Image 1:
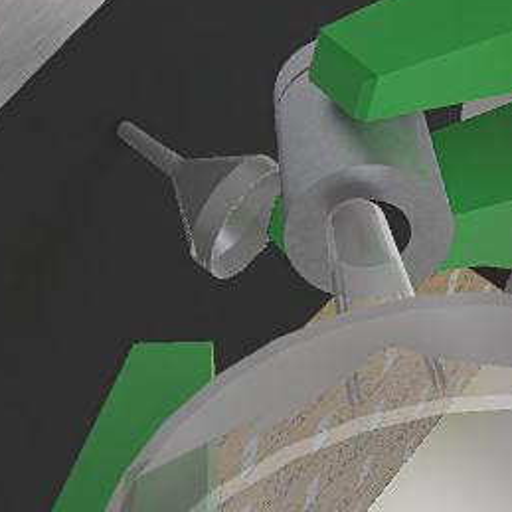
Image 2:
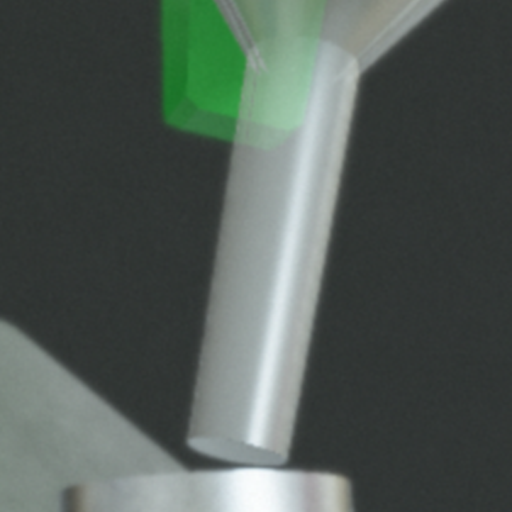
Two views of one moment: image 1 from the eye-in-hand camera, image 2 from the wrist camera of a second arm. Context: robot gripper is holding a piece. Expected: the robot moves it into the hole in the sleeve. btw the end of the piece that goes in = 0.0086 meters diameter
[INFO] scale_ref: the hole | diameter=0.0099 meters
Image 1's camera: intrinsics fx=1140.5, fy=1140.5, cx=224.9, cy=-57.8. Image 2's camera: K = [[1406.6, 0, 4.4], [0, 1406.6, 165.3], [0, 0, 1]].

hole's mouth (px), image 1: (368, 234)
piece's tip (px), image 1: (356, 227)
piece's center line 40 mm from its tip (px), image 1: (411, 450)
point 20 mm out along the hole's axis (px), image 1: (391, 366)
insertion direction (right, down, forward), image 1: [0.00, -0.43, 0.90]
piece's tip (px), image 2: (236, 451)
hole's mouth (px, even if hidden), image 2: (201, 489)
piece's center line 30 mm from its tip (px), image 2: (300, 76)
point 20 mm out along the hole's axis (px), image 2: (182, 208)
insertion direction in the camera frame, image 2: [0.02, 0.94, -0.33]
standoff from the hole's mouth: 2.8 mm
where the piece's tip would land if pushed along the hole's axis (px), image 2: (239, 492)
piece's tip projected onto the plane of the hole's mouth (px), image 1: (353, 211)
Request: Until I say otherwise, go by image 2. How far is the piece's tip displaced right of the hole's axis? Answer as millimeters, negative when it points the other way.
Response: 2.6
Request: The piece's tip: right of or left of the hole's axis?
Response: right
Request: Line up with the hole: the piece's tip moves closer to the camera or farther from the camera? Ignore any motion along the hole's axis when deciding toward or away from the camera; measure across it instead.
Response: closer
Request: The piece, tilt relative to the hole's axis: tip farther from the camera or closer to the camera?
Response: closer
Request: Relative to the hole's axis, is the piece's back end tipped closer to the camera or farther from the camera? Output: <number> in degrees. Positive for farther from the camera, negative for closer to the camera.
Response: 5
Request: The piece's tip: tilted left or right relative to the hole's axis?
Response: left
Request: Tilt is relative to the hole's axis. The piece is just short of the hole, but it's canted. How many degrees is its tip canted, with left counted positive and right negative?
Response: +14°
